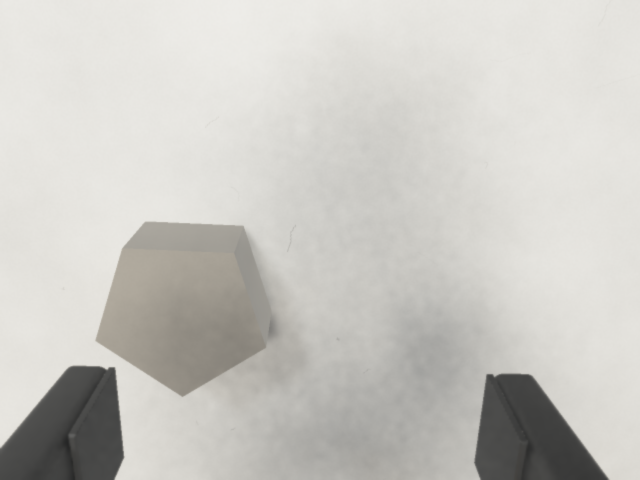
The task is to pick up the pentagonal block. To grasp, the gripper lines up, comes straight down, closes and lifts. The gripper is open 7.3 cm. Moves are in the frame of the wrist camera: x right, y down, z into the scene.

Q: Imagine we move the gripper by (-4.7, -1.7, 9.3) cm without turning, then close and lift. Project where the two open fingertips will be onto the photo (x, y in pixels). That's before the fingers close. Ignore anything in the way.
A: (76, 290) and (280, 294)

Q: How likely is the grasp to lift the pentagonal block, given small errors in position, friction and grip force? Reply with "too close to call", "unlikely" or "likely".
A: unlikely
